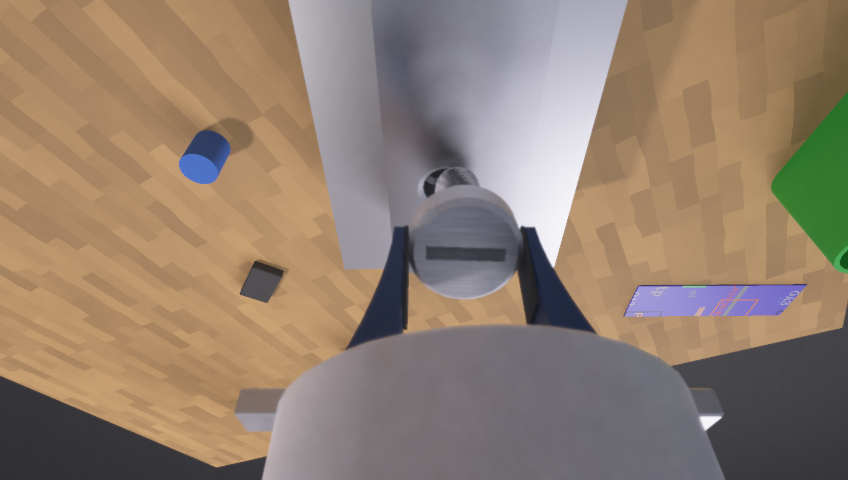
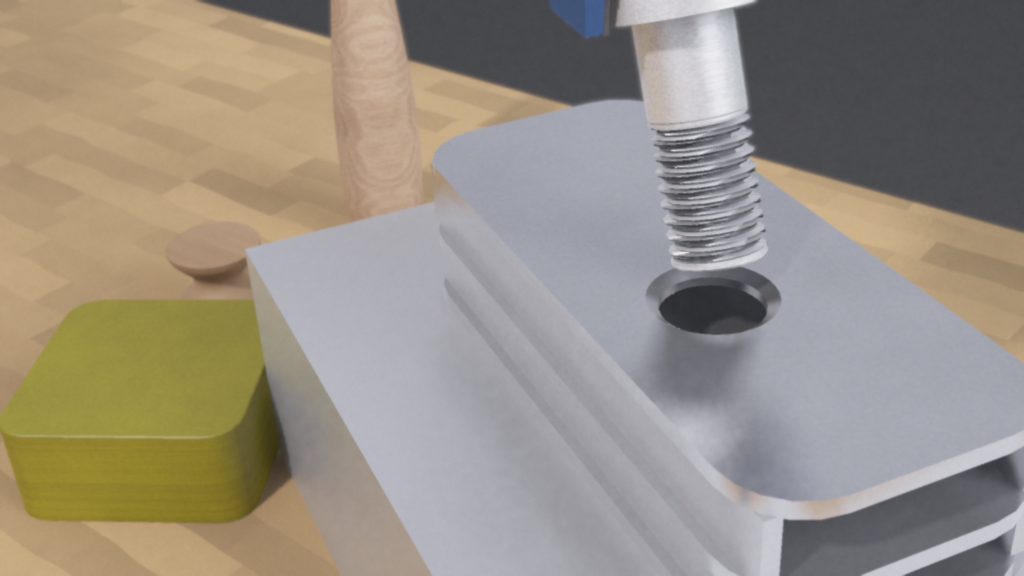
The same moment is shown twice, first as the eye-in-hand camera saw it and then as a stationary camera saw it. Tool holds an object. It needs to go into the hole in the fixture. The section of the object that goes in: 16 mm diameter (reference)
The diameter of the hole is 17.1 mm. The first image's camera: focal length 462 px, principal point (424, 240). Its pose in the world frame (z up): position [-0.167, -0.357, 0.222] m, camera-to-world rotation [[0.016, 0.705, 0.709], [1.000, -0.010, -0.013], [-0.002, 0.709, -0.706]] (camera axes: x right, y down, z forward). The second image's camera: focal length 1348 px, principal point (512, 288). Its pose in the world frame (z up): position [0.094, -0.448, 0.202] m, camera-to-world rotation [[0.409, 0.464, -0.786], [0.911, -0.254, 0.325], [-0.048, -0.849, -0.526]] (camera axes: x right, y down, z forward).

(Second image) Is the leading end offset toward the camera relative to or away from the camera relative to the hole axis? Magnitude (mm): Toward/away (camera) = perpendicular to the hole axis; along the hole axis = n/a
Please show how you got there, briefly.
The second image: leading end at (719, 258), hole at (712, 297)
The first image: leading end at (457, 187), hole at (446, 189)
Let g be the gap along the axis, d the offset away from the second image's camera, and s the offset to the right in the second image
s ≈ 0.8 mm
In the second image it looks 6.3 mm out along the axis: 0.85 g + 0.53 d = 6.3
In the first image it looks -0.7 mm out along the axis: 0.63 g - 0.63 d + 0.46 s = -0.7
Solving: g = 3.9 mm, d = 5.6 mm
Final answer: Away, 5.6 mm
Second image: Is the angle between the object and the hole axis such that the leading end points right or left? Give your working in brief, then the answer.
Leading end at (719, 258)
30 mm back along its center line: (690, 71)
If it were straight, that would be at (726, 82)
The difference has a component of 36.6 px left
At about 6.72 px/mm, that's 36.6 / 6.72 = 5.4 mm
Its back end leans asin(5.4 / 30) = 10° that way, so its leading end points right
Final answer: Right
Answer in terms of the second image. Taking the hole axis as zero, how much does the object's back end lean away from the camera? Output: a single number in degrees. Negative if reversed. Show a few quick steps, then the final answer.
If it were straight, the object would be seen about 59° from end-on
It's seen about 75° from end-on
Its back end leans 75 - 59 = 16° away from the camera, so its leading end points toward the camera
Final answer: +16
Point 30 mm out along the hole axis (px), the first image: (449, 248)
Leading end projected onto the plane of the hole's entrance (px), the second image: (718, 278)
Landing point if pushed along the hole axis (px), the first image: (456, 180)
